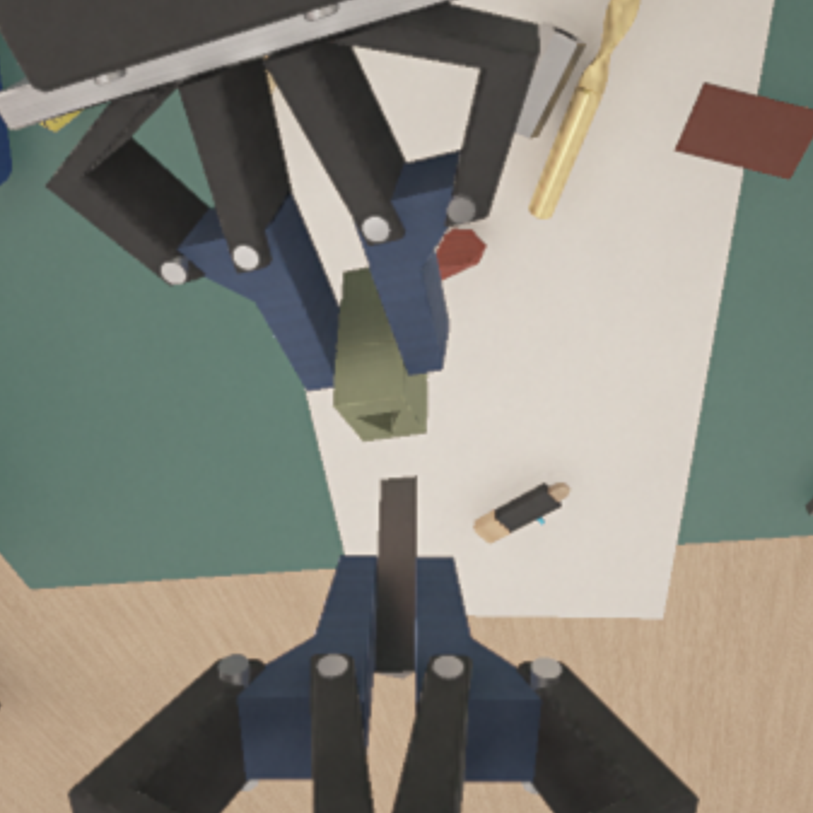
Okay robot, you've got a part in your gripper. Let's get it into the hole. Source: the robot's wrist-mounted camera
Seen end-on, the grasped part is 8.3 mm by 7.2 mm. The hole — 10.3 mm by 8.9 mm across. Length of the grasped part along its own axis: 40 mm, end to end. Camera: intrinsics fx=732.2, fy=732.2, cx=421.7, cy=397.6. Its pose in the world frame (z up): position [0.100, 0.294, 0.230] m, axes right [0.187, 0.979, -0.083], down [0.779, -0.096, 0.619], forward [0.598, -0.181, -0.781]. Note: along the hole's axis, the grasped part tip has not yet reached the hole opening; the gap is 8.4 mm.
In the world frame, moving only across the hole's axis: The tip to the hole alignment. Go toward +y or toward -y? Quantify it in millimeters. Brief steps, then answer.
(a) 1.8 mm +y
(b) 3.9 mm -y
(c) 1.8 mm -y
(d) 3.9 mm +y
Move to the right ≈ -4.8 mm, along [0.23, 0.97, -0.09]
Move further from the camera ≈ -11.6 mm, along [0.90, -0.25, -0.36]
y: -4.8 × 0.97 + -11.6 × -0.25 = -1.8 mm
So: c
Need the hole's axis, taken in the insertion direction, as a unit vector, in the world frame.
[-0.37, 0.00, -0.93]
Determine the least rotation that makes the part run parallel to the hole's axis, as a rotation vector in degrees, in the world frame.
[0, 0, 0]
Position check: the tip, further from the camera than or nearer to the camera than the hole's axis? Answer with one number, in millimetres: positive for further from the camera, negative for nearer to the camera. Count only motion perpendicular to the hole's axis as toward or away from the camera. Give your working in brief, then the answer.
Tip at [401, 481], hole at [381, 421]
Gap along the axis ≈ 8.4 mm
Pushed straight in, it lands at [402, 446]
Its miss has a component of 24.8 px further from the camera
Scale that way ≈ 2.13 px/mm
Offset = 24.8 / 2.13 = 11.6 mm
So: 11.6
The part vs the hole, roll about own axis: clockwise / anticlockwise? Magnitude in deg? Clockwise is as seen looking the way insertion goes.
Unclear from this view: somewhere between 21° clockwise and 9° anticlockwise. I'd look again from closer, or from another side.
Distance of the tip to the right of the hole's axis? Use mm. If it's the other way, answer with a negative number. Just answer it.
4.8
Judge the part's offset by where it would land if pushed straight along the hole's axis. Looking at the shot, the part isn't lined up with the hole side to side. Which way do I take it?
Left
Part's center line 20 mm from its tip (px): [399, 572]
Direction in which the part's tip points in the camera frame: [0.01, -0.86, 0.50]
